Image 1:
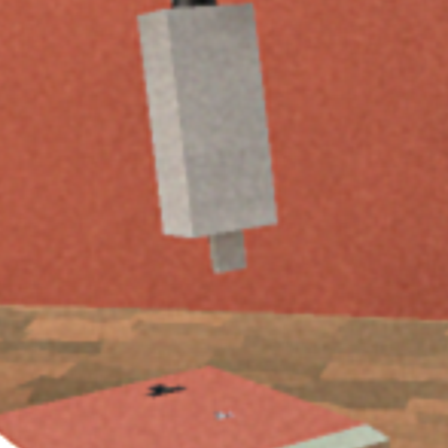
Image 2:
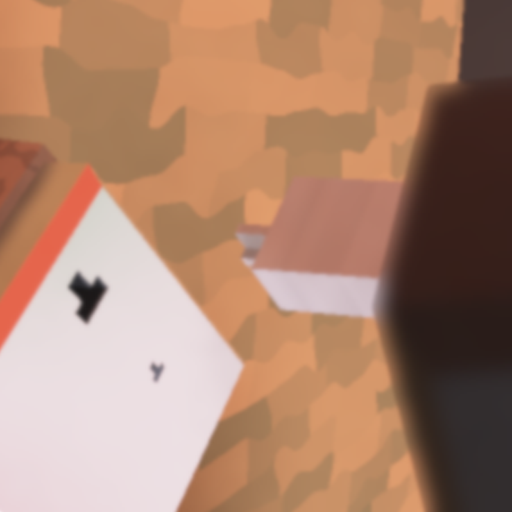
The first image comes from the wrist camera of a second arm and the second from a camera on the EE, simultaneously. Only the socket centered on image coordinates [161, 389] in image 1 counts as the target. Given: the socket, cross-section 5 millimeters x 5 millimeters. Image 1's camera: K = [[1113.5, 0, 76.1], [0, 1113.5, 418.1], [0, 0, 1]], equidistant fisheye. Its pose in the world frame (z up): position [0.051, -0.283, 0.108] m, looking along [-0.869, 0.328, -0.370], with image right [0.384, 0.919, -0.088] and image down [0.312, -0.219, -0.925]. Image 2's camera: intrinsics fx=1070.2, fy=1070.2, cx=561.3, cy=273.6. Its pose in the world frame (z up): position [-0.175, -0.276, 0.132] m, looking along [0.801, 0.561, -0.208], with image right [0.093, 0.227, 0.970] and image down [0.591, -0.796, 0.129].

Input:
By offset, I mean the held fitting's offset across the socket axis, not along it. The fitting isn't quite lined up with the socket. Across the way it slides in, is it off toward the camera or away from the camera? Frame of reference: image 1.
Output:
away
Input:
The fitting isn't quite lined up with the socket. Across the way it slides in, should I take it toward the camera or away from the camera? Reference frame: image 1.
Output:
toward
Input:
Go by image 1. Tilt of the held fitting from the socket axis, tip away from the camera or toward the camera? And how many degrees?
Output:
0 degrees
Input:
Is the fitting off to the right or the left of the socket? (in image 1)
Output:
It's off to the right.
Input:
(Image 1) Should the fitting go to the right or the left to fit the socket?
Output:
It should go to the left.
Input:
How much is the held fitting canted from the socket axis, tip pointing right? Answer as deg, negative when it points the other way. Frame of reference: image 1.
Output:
0
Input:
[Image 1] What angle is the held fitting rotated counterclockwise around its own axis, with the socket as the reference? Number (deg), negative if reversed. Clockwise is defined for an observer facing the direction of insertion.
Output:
2
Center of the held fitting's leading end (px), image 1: (224, 269)
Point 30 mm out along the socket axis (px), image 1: (137, 173)
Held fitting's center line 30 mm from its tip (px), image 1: (200, 52)
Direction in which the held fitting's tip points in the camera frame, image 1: [0.13, 0.95, 0.28]
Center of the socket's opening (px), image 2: (85, 292)
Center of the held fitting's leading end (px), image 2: (244, 239)
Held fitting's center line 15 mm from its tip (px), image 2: (359, 247)
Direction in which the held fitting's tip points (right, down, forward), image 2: [-0.95, -0.07, 0.29]
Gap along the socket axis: 15.4 mm
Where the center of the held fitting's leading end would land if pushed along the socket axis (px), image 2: (135, 232)
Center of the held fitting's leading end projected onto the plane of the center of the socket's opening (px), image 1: (234, 376)
